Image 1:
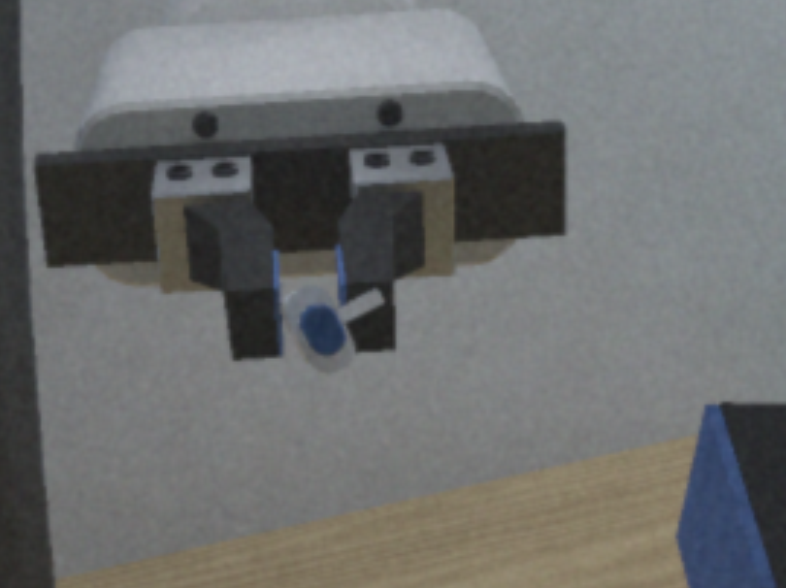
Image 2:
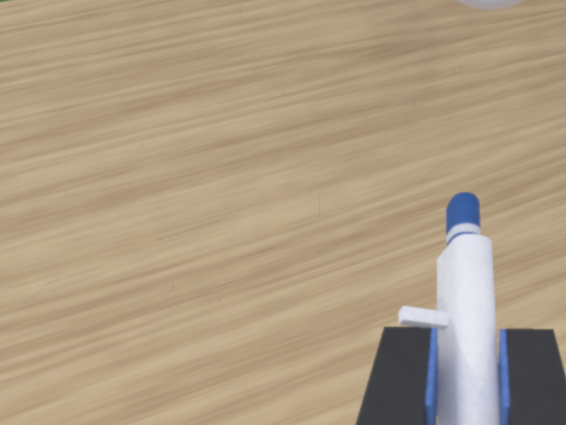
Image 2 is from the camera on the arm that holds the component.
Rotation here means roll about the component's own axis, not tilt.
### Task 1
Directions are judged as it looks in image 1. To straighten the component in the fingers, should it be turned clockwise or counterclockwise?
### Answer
Clockwise

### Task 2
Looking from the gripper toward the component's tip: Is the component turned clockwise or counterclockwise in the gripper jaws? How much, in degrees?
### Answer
Clockwise, 23°

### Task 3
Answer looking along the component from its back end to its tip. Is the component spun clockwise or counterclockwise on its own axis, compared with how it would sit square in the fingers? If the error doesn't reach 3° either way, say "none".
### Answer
Clockwise

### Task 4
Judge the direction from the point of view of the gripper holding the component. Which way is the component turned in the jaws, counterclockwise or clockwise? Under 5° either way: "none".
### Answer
Clockwise
